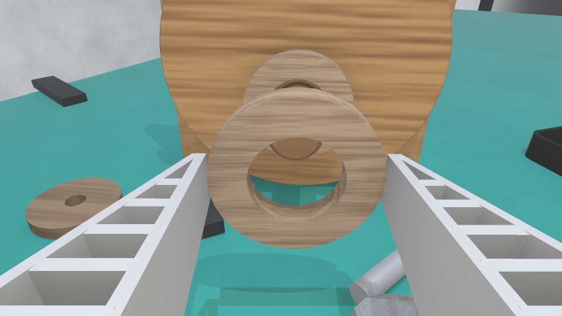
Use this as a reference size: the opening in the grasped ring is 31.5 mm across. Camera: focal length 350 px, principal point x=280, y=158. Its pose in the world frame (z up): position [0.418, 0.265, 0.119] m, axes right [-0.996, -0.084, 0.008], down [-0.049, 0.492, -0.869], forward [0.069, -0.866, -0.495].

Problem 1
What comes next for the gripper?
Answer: Swing the grasped ring's tail end 5 degrees to the left, pivoting on its leading end. Move the grasped ring 6 mm away from the viewer. Then guide it straight on.

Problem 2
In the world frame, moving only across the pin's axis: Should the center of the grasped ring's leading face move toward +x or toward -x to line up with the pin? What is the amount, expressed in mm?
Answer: 2 mm +x

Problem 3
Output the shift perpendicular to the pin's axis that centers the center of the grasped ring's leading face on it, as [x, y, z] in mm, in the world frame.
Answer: [1.8, 0.0, -5.5]

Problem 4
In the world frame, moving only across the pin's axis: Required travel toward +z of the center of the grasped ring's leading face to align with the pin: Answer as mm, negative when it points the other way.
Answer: -5

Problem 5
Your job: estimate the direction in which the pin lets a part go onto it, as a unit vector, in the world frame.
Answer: [0.00, -1.00, 0.00]

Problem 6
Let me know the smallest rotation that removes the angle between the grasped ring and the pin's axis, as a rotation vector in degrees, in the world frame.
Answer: [0, 0, -5]
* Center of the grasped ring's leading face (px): x=295, y=168
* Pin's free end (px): x=294, y=137
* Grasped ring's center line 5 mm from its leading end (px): x=296, y=176
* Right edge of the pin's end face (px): x=318, y=139
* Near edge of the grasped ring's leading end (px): x=304, y=87
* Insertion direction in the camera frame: [0.08, -0.49, 0.87]
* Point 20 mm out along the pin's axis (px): x=292, y=160
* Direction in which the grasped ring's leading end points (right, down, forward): [-0.01, -0.49, 0.87]
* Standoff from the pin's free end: 34 mm
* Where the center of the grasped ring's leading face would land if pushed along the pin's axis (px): x=299, y=125
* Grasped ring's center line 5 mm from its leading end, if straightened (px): x=294, y=176
